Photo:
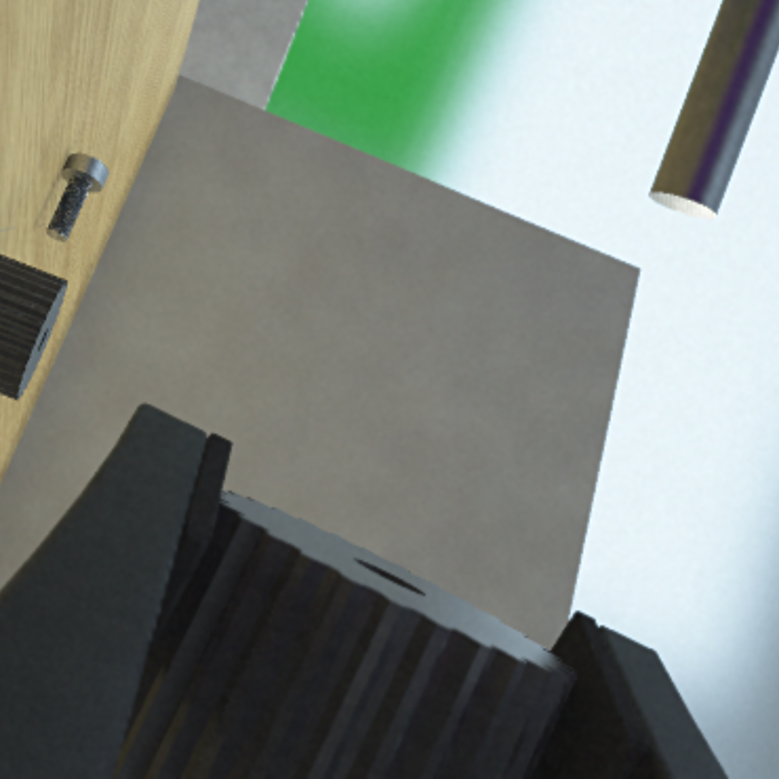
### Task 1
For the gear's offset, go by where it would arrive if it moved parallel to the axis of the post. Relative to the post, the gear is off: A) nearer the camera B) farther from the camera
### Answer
A

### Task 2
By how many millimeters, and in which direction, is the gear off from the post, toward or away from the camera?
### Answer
11.7 mm toward the camera

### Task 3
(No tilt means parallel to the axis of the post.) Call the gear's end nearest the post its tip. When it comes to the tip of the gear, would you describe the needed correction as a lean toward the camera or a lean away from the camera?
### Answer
Toward

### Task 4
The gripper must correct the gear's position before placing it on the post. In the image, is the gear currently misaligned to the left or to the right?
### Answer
To the left

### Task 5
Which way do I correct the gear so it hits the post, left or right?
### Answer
right

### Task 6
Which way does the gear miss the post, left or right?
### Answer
left

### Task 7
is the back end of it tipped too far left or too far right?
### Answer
left

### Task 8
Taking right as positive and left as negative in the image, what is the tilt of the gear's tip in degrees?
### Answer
3.9°

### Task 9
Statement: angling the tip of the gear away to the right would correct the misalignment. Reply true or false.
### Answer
false
